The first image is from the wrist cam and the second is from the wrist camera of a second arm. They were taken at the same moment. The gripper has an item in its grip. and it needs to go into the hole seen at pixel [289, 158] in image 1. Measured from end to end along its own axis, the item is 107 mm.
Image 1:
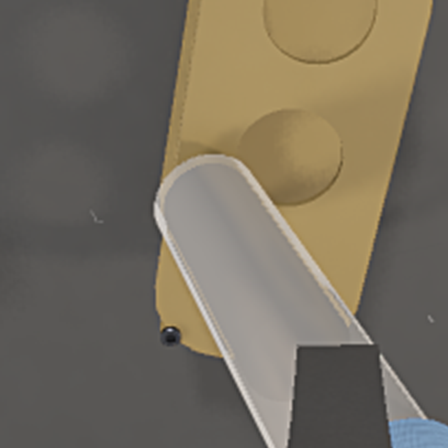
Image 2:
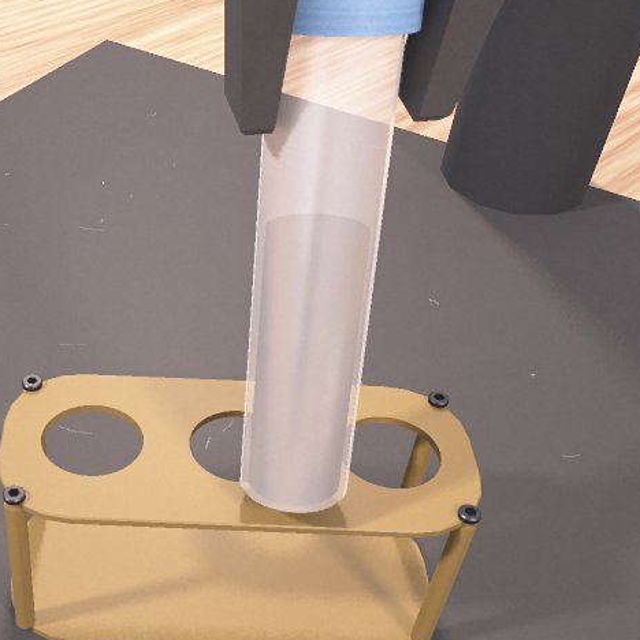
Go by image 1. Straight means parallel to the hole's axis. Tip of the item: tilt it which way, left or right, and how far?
15° to the right

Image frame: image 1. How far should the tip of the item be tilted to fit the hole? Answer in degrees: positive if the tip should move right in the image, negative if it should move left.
+15°

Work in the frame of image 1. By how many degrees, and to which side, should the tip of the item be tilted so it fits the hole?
15° to the right

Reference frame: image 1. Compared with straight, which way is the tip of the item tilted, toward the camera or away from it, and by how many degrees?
Toward the camera, 2°

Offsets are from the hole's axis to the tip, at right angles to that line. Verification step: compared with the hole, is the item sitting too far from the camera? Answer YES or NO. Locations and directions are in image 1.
YES

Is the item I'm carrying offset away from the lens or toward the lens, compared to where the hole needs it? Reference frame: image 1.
It's offset away from the lens.

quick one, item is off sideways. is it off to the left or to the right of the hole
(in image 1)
to the left

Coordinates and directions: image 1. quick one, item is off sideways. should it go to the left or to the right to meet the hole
to the right

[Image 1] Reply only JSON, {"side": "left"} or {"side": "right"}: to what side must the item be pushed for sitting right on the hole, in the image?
{"side": "right"}
